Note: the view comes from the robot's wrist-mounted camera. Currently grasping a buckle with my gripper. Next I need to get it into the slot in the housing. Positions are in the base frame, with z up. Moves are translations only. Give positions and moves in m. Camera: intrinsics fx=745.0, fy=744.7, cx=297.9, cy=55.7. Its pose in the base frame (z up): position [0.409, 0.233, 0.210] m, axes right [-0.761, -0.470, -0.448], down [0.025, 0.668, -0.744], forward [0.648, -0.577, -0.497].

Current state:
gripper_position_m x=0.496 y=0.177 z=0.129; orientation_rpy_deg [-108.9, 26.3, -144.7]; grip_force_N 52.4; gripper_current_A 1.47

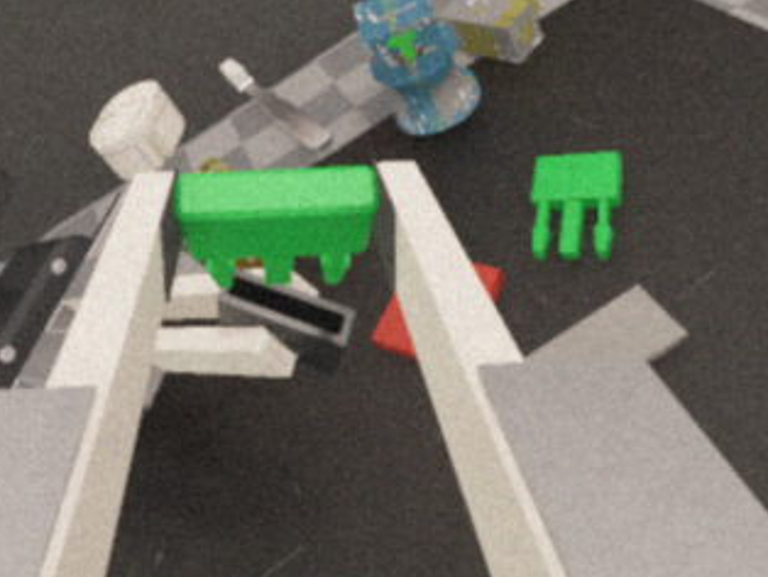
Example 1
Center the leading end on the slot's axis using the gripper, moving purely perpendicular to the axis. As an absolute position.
x=0.495 y=0.173 z=0.128

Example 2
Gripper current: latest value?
1.47 A
